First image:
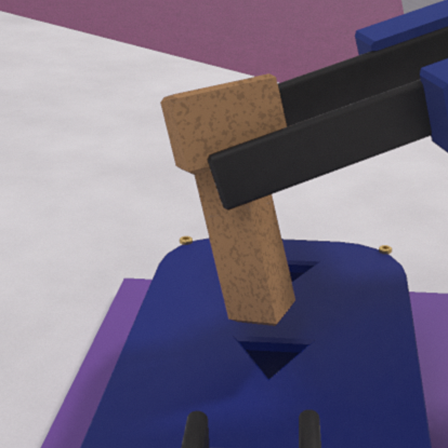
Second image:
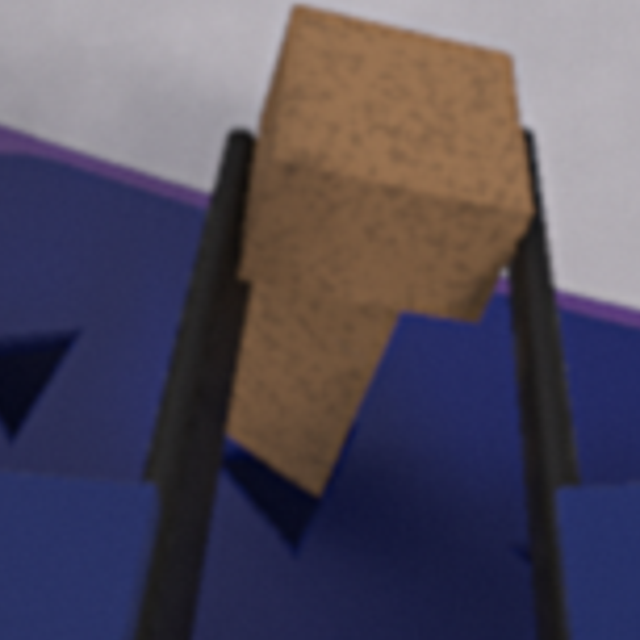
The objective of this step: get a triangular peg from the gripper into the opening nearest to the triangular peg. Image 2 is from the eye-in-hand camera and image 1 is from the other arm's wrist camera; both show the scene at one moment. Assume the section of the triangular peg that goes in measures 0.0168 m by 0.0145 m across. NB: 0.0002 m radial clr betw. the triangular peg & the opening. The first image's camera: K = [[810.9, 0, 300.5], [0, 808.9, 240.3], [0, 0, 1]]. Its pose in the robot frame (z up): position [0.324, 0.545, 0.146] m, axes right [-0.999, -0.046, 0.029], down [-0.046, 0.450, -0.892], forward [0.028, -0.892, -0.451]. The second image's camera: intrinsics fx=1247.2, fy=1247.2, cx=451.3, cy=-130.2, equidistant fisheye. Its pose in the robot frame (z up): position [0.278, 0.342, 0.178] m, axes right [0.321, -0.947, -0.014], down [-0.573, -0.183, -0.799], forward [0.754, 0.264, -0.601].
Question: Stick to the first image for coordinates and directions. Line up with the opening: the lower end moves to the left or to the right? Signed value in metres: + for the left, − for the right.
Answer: -0.0011
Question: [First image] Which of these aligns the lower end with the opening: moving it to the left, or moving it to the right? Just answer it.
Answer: right
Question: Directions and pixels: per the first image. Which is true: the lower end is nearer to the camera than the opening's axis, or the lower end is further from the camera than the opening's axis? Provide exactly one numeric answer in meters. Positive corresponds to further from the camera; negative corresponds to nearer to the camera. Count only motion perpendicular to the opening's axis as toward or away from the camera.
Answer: 0.0001
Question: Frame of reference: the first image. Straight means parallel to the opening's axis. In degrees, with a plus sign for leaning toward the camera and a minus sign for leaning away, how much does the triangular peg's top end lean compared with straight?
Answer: -16°
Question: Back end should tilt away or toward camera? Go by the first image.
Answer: toward
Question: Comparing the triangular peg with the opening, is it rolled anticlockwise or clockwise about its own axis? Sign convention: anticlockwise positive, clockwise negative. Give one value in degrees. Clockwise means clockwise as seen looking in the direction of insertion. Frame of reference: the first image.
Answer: 20
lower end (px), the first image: [267, 318]
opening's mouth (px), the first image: [272, 351]
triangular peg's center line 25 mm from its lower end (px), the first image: [244, 215]
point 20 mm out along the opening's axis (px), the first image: [273, 278]
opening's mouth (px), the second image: [284, 476]
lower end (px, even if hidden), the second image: [278, 435]
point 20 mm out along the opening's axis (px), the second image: [263, 400]
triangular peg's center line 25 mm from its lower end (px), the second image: [328, 304]
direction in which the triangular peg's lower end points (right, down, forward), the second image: [-0.30, 0.85, 0.44]
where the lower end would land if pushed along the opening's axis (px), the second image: [288, 468]
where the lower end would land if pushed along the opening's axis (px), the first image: [267, 351]
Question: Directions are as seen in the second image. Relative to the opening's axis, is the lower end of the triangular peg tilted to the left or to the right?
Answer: left
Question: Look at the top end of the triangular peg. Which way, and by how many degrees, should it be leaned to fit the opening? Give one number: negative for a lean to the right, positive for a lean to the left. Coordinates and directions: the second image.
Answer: +20°
